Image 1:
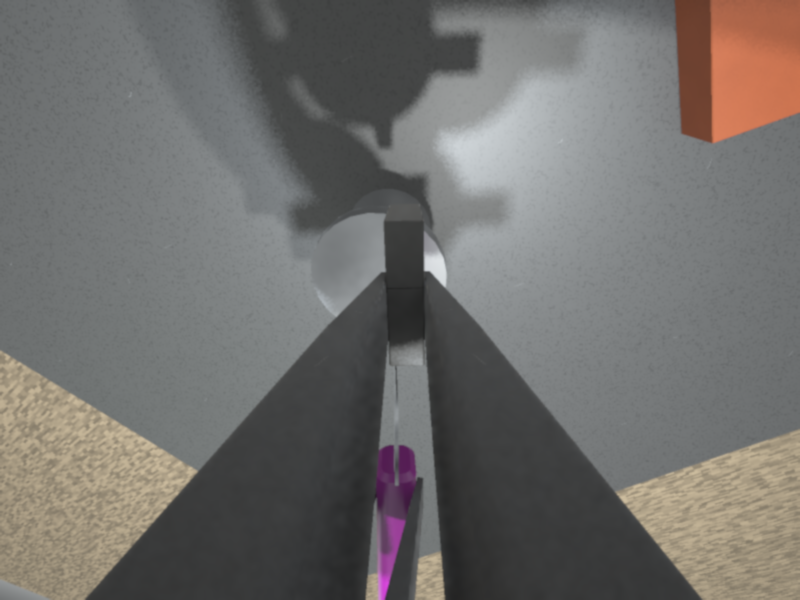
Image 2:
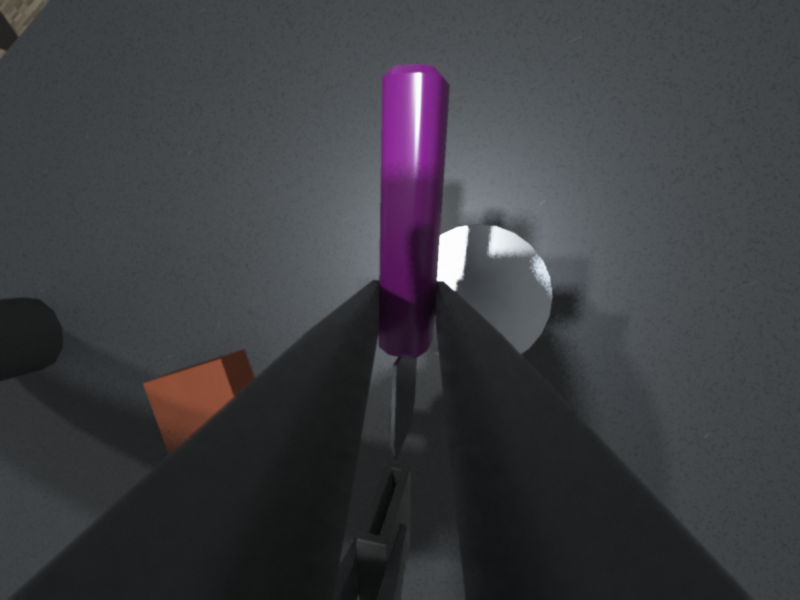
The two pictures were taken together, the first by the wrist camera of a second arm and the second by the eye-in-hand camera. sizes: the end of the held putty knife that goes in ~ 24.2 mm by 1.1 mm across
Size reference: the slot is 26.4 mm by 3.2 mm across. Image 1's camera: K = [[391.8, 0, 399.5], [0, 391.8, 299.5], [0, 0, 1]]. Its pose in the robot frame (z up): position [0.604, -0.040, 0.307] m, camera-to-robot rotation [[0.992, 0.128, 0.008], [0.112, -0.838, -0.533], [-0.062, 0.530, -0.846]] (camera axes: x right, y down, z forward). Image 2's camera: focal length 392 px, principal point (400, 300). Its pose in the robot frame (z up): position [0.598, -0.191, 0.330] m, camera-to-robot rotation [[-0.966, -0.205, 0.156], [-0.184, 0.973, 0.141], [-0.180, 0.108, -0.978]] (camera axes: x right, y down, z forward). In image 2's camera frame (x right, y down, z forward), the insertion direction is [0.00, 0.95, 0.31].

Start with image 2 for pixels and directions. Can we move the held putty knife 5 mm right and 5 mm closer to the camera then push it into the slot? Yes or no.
No. That move goes the wrong way. Turn the held putty knife 2.8° counterclockwise, as seen from its back end. Move the held putty knife 5 mm left and 5 mm closer to the camera. Then push it straight in.
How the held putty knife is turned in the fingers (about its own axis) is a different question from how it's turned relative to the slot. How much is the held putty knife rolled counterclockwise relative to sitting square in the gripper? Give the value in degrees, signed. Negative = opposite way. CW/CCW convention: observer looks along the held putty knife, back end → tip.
-14.3
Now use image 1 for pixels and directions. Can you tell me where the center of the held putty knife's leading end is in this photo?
(396, 376)
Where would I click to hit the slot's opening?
(407, 339)
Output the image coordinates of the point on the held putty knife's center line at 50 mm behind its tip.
(395, 494)
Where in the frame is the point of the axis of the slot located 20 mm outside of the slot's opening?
(408, 396)
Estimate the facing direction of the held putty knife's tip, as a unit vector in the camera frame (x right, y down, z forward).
[0.01, -0.94, -0.35]
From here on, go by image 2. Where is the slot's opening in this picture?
(386, 498)
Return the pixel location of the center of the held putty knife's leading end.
(402, 442)
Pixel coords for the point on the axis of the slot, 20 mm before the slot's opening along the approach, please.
(385, 445)
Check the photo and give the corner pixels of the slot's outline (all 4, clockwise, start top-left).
(391, 468), (400, 469), (379, 534), (368, 532)
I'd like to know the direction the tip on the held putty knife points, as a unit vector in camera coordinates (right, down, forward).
[-0.03, 0.95, 0.32]
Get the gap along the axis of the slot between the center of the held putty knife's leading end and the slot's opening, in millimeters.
17 mm
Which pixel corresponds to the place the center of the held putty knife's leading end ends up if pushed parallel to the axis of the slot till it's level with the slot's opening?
(402, 484)
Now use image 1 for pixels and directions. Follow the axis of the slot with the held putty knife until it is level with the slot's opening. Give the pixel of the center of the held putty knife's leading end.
(394, 329)
